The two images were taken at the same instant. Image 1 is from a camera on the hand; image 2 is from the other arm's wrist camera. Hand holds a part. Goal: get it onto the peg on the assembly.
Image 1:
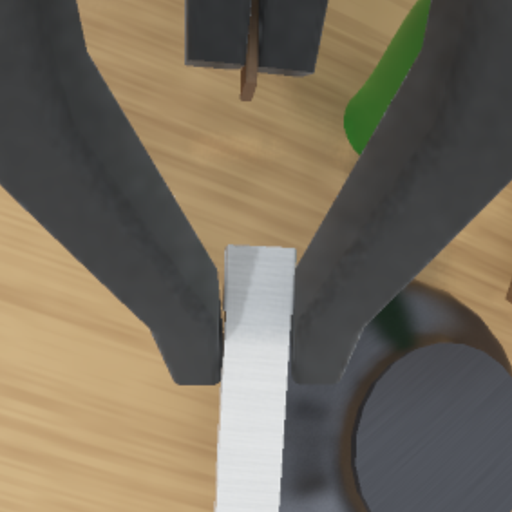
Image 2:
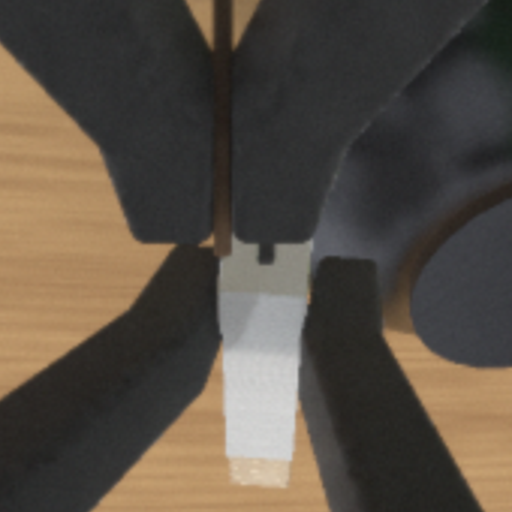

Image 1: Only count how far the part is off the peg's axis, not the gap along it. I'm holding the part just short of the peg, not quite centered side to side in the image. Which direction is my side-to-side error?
Rightward.

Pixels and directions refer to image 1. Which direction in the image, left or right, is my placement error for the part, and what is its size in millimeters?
Right, 2.5 mm

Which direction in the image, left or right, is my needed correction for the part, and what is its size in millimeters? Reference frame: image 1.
Left, 2.5 mm

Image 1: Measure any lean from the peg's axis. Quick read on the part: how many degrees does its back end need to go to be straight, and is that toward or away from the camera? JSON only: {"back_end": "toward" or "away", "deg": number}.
{"back_end": "toward", "deg": 17}

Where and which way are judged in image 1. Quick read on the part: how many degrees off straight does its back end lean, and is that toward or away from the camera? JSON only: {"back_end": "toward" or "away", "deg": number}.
{"back_end": "away", "deg": 17}

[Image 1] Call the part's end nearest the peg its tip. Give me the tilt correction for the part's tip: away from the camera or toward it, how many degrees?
Away from the camera, 17°

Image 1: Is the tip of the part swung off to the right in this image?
Yes.

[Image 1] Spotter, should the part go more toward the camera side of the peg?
Yes

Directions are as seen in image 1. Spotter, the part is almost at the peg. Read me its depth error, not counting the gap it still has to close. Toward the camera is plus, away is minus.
-22.5 mm
